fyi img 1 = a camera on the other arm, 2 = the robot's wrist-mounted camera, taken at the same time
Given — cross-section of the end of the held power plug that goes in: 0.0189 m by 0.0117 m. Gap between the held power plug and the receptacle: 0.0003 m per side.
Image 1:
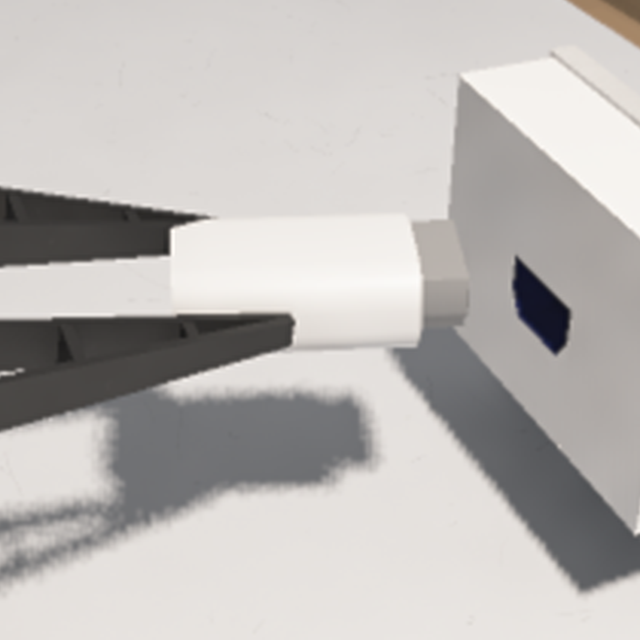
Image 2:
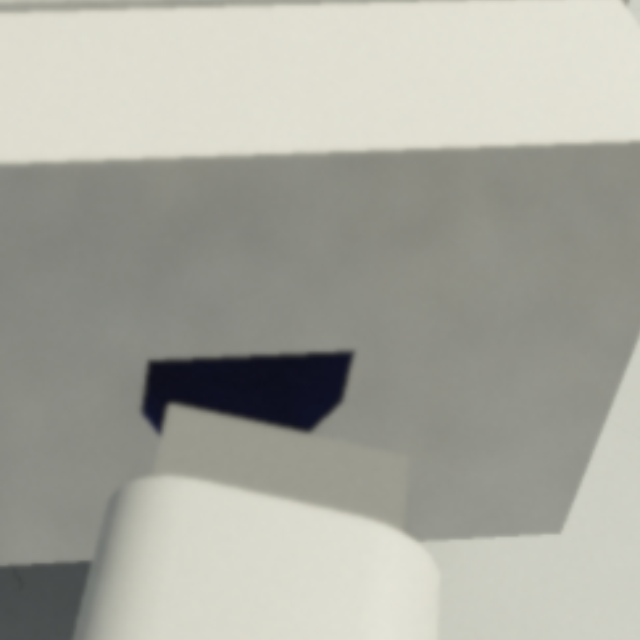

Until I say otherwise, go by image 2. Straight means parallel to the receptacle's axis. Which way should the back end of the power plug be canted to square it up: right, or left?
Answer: It should be canted right.

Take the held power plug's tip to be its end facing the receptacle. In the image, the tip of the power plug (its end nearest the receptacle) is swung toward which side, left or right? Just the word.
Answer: right

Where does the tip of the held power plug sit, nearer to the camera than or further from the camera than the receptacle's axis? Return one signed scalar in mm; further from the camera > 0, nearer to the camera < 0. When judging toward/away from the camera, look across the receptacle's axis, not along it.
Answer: -10.3

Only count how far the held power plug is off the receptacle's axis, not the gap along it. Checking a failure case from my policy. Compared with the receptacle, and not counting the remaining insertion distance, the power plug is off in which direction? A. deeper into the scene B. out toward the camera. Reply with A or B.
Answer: B

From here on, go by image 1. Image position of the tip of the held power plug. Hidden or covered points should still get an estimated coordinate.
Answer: [460, 276]

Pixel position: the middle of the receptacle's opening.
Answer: [539, 309]

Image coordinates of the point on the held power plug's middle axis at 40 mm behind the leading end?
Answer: [224, 286]

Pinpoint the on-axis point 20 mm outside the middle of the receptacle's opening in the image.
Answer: [442, 335]

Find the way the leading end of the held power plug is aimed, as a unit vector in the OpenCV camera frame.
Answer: [0.98, -0.04, 0.21]

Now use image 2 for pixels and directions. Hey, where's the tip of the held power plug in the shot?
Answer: [278, 473]

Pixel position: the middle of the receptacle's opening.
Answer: [243, 399]

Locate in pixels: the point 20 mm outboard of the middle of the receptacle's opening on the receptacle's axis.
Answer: [296, 588]

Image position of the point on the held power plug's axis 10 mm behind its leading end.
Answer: [263, 578]

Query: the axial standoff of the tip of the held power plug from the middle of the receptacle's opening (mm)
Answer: 16.1 mm

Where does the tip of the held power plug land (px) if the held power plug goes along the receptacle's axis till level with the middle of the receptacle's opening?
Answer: [236, 325]

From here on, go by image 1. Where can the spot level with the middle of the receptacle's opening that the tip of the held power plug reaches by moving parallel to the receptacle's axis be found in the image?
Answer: [539, 256]
